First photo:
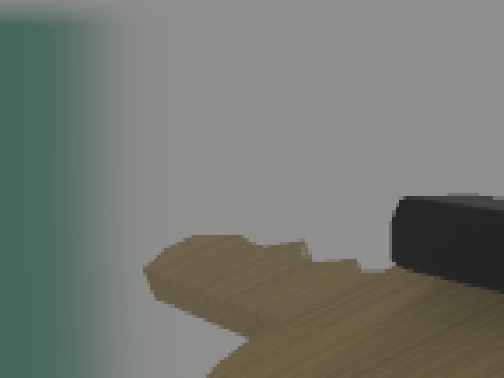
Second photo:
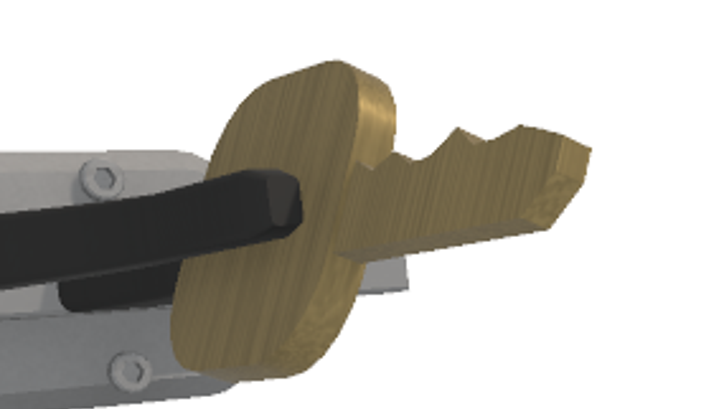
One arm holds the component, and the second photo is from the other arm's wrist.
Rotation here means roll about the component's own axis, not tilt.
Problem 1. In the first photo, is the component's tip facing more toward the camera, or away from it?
away

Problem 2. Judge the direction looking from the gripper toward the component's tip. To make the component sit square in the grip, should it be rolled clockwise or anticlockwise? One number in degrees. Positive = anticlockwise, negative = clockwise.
-22.8
